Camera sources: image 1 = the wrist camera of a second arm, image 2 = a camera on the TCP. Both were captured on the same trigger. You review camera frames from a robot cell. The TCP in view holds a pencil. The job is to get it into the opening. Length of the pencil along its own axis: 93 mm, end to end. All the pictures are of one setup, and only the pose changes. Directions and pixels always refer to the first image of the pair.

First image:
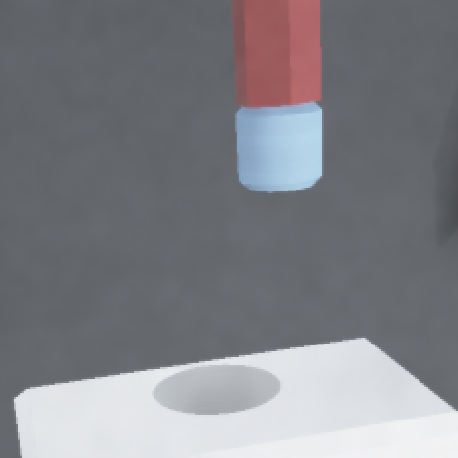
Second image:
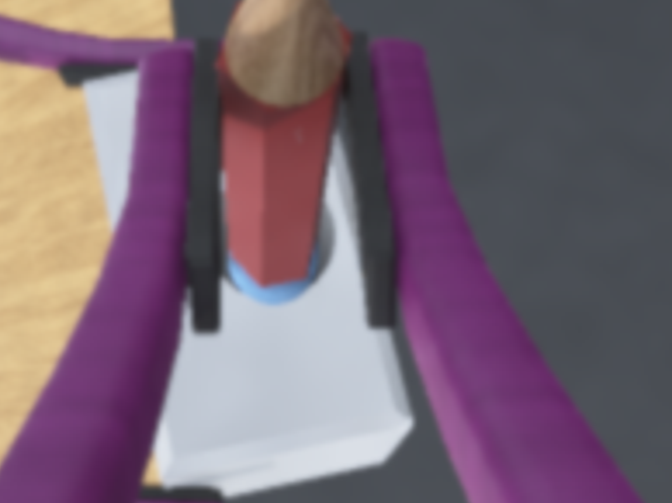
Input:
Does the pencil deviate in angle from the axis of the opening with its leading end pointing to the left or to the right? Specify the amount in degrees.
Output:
0 degrees
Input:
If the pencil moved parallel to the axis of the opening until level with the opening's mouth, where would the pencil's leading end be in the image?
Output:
(285, 383)

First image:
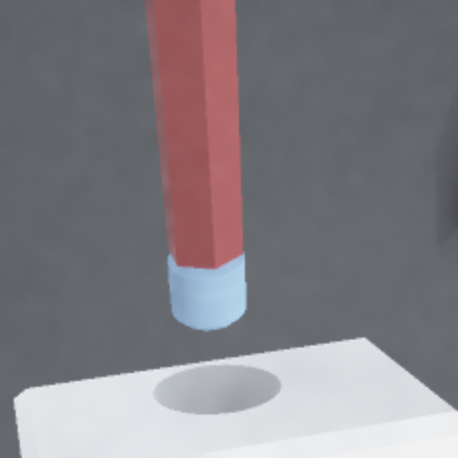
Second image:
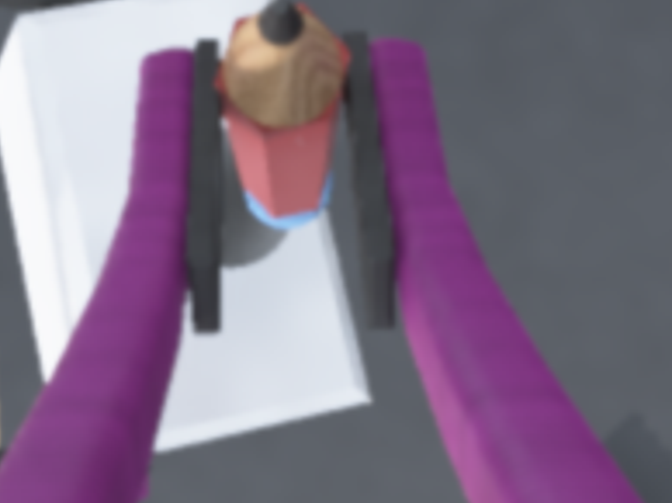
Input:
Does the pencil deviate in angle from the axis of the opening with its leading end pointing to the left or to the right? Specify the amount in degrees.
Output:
0 degrees
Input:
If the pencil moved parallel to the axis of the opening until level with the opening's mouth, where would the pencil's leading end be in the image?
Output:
(213, 373)
